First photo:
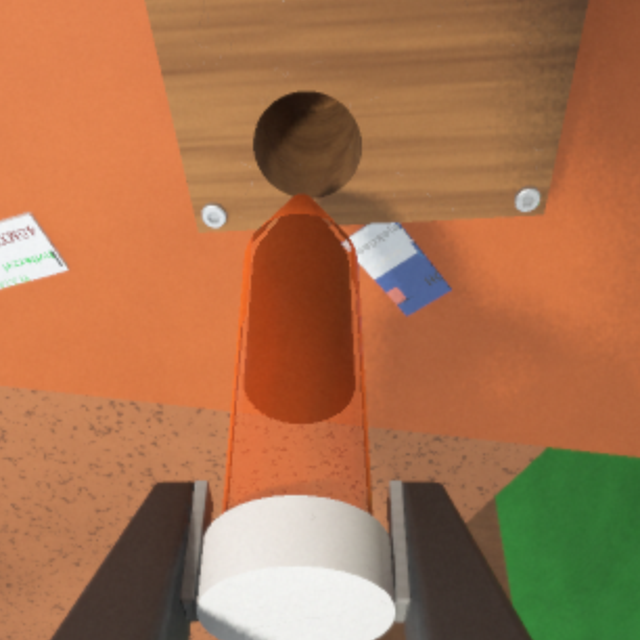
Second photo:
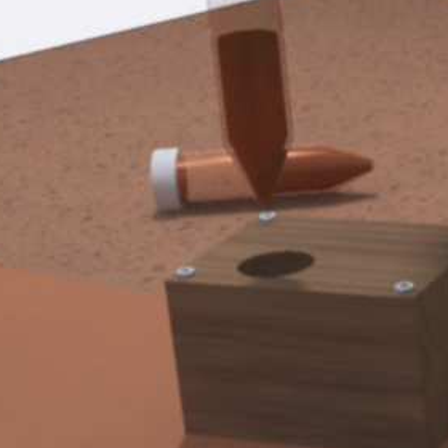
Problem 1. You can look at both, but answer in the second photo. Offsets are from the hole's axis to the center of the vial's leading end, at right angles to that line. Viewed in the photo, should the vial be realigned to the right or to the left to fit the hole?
Right
